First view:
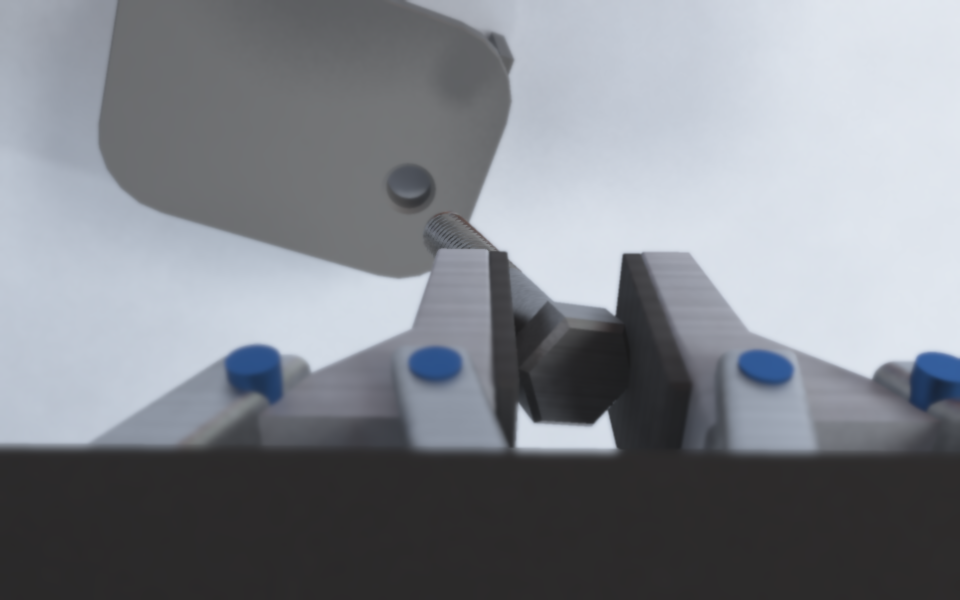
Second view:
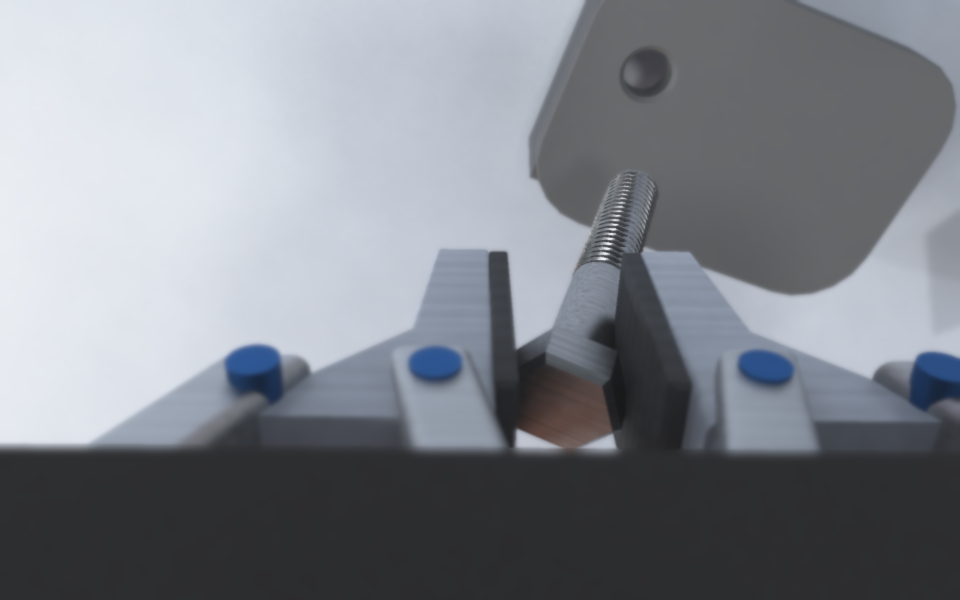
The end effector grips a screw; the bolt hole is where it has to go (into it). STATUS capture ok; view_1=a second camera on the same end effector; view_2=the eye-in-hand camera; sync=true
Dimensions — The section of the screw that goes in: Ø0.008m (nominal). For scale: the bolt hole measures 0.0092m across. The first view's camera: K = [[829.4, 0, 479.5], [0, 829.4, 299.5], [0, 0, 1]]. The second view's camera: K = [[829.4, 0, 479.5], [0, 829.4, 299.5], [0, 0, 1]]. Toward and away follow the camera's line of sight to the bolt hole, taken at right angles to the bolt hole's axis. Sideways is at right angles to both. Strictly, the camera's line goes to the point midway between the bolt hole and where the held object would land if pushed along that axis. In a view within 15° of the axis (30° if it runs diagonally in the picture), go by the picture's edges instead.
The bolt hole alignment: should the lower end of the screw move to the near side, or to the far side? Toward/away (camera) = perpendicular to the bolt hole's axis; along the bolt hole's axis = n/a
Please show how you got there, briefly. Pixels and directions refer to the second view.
The second view: tip at (633, 191), bolt hole at (648, 75)
The first view: tip at (445, 234), bolt hole at (408, 189)
Let g be the gap along the axis, d the offset away from the second view's camera, and s the offset to the right in the second view
s ≈ -9.3 mm
In the second view it looks 14.7 mm out along the axis: 0.3 g + 0.95 d + 0.09 s = 14.7
In the first view it looks 6.7 mm out along the axis: 0.35 g - 0.81 d + 0.47 s = 6.7
Solving: g = 40.1 mm, d = 3.7 mm
So: near side

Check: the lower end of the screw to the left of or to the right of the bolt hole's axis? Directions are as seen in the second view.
left

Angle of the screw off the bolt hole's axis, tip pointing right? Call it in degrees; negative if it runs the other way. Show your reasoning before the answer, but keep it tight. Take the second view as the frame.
Tip at (633, 191)
50 mm back along its center line: (559, 403)
If it were straight, that would be at (690, 383)
The difference has a component of 130.4 px left
At about 9.4 px/mm, that's 130.4 / 9.4 = 13.9 mm
Its tail end leans asin(13.9 / 50) = 16° that way, so its tip points right
So: 16

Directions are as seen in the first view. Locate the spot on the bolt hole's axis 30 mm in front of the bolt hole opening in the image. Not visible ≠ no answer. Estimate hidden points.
(405, 250)

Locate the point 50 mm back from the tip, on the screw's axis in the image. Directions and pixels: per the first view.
(578, 373)

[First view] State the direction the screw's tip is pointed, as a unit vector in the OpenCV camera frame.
[-0.32, -0.37, 0.87]

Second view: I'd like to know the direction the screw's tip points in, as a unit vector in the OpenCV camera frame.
[0.30, -0.56, 0.77]

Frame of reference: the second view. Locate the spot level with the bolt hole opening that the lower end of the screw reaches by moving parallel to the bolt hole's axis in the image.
(609, 111)

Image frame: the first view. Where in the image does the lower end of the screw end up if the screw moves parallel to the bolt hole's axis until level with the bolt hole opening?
(441, 154)
